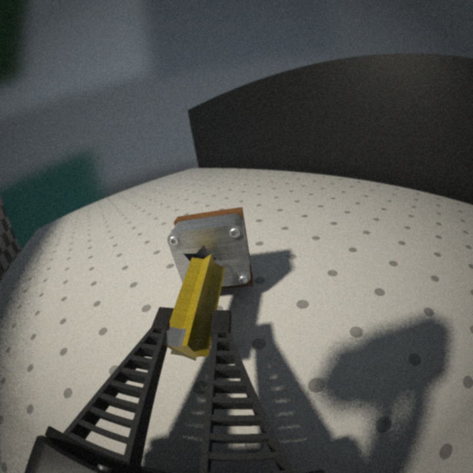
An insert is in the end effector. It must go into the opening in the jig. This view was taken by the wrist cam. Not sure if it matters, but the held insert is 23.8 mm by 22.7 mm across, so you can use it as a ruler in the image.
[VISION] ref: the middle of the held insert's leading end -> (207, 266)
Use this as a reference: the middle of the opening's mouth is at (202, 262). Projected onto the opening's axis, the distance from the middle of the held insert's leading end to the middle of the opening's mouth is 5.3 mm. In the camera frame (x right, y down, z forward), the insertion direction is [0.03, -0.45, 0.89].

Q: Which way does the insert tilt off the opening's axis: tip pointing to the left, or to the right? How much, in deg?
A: 0.7° right

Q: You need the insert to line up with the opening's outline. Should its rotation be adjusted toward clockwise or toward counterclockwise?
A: It should be adjusted toward counterclockwise.

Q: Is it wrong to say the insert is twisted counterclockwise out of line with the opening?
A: Yes

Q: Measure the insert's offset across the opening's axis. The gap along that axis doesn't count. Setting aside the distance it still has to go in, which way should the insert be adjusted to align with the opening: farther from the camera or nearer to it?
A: Farther

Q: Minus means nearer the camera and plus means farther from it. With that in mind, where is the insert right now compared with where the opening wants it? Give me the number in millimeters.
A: -1.9 mm
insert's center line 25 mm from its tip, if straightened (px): (201, 290)
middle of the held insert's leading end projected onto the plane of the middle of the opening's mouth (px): (208, 261)

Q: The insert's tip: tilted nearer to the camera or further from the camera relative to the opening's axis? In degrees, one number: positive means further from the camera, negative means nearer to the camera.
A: -11.3
